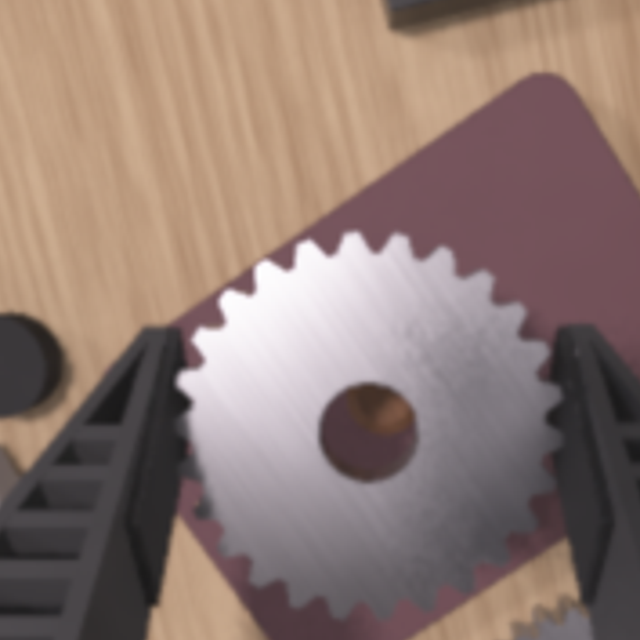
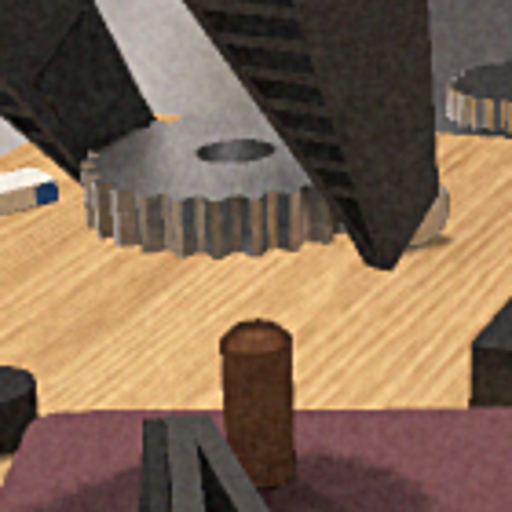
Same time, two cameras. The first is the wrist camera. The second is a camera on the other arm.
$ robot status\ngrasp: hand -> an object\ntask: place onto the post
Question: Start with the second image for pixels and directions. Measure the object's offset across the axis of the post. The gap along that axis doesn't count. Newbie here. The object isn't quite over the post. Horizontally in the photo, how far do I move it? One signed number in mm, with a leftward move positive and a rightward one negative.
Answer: -2 mm
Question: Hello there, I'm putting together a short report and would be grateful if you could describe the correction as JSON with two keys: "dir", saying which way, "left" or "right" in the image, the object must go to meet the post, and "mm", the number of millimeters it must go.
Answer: {"dir": "right", "mm": 2}
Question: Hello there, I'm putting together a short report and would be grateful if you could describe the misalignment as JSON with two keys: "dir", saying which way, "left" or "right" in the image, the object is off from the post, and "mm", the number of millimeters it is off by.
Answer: {"dir": "left", "mm": 2}
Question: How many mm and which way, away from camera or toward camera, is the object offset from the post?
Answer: 1 mm away from the camera.
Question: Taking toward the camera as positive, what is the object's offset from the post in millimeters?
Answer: -1 mm
